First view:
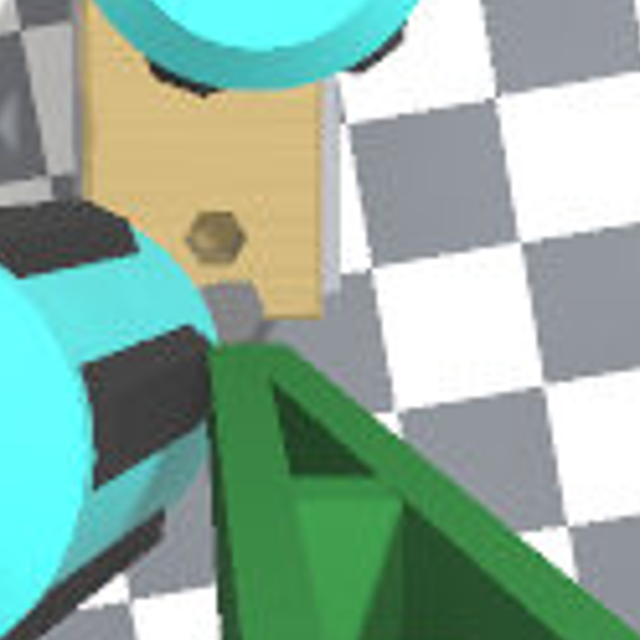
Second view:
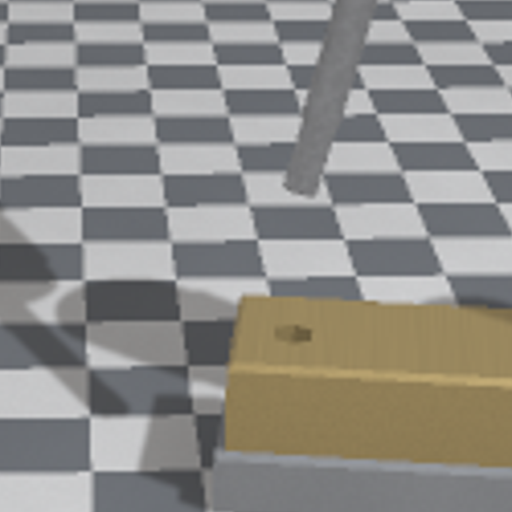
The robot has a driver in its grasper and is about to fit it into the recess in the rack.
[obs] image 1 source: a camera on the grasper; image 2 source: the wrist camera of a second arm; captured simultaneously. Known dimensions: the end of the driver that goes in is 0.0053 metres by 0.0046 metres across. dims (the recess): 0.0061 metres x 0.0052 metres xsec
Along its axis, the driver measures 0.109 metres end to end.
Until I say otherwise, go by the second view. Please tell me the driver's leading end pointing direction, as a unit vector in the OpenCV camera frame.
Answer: [-0.27, 0.94, 0.21]
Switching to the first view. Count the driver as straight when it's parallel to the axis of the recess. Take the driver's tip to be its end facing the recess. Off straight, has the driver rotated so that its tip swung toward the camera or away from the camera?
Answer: Away from the camera
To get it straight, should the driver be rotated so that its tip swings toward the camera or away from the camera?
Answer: Toward the camera
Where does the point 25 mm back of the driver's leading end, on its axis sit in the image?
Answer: (183, 328)
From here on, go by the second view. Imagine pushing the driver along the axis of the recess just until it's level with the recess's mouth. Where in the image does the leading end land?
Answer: (293, 337)
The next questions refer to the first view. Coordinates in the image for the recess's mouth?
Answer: (215, 238)
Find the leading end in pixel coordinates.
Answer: (236, 308)
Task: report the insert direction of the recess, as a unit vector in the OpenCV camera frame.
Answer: [0.01, -0.14, 0.99]
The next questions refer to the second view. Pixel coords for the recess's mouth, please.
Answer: (293, 334)
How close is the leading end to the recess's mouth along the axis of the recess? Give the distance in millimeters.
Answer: 22.2 mm
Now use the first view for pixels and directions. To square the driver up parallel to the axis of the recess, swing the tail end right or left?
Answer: Right
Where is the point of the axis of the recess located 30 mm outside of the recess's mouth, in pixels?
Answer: (226, 337)
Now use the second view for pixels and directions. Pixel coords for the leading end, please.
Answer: (299, 191)
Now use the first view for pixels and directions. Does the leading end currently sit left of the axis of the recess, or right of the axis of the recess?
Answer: Right
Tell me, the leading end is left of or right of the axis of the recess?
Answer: Right
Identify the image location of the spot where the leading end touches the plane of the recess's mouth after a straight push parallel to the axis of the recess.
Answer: (227, 237)
